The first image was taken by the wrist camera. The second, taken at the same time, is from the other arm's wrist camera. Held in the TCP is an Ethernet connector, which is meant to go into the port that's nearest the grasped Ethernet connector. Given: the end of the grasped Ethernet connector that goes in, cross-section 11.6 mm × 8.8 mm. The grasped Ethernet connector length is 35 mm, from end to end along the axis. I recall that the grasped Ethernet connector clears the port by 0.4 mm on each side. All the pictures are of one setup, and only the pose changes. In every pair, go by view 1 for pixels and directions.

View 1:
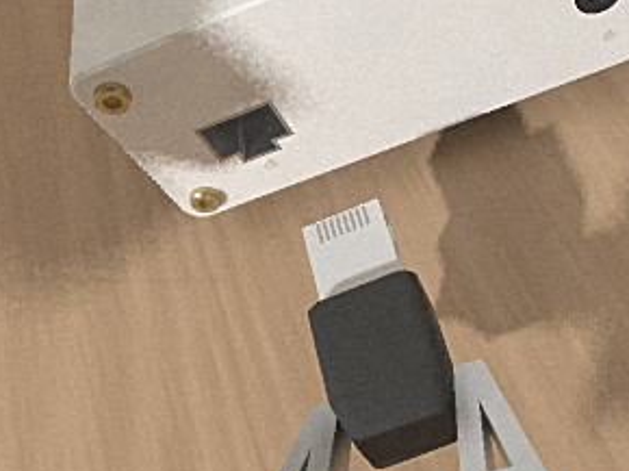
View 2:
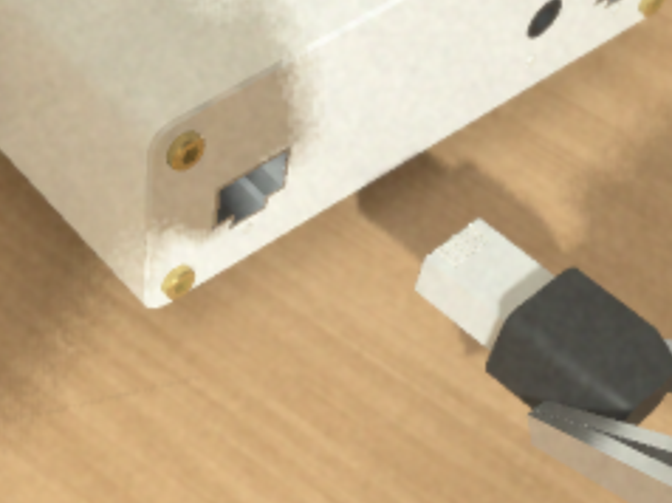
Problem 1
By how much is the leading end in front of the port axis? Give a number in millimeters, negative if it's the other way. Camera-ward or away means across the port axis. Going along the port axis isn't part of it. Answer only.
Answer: 5.2

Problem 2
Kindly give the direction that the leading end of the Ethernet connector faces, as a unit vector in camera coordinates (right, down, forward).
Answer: [-0.25, -0.79, 0.56]

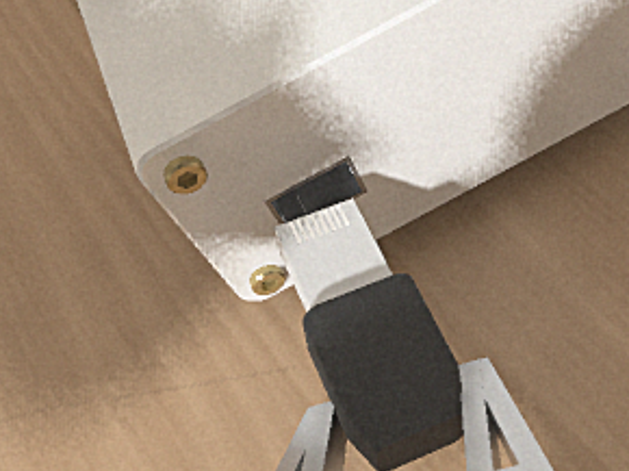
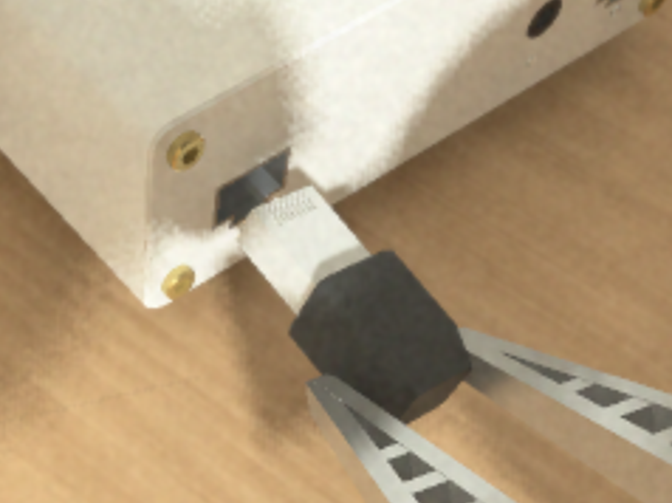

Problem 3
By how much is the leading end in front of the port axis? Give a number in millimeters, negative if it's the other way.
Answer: 2.4

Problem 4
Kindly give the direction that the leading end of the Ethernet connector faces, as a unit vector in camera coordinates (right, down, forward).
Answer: [-0.42, -0.80, 0.43]

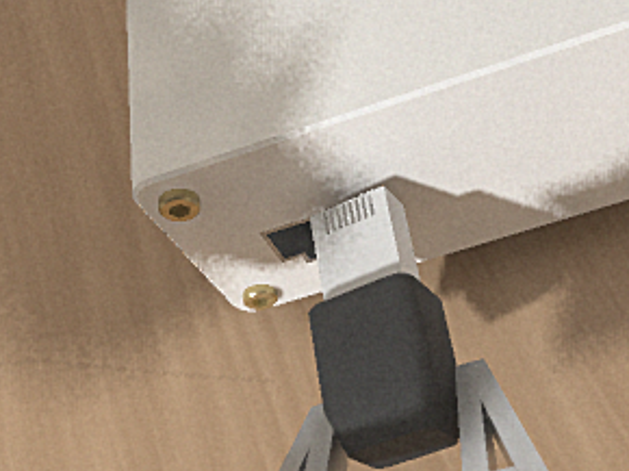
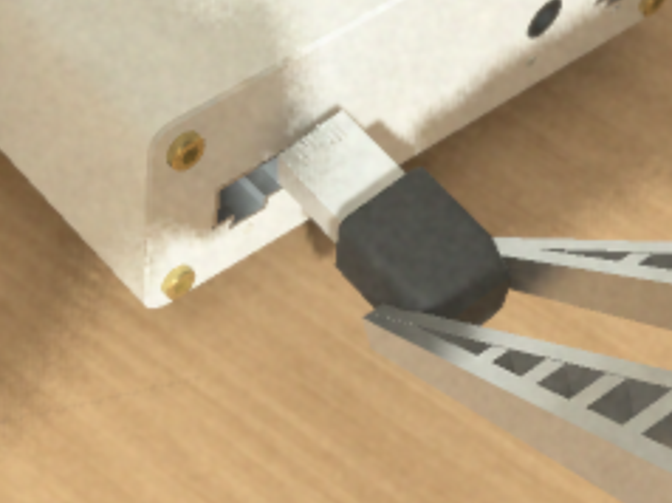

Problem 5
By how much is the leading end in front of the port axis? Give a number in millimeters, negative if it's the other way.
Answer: 7.3

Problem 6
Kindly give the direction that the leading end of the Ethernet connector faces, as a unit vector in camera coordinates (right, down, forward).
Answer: [-0.19, -0.88, 0.45]

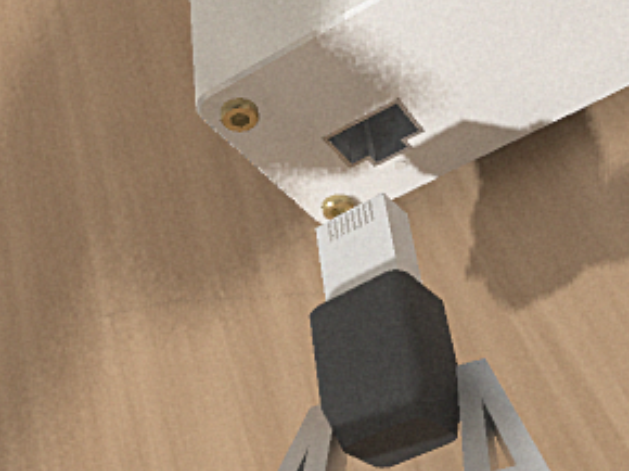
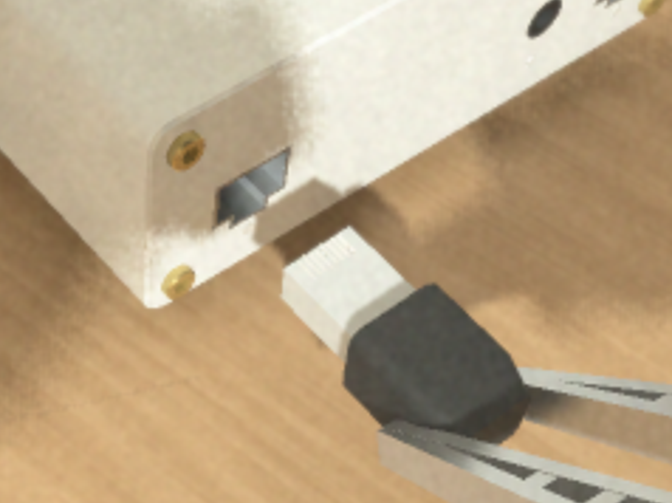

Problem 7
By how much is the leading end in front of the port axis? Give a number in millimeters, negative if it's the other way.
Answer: 1.5

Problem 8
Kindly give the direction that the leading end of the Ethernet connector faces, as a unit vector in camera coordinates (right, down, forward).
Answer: [-0.16, -0.82, 0.55]
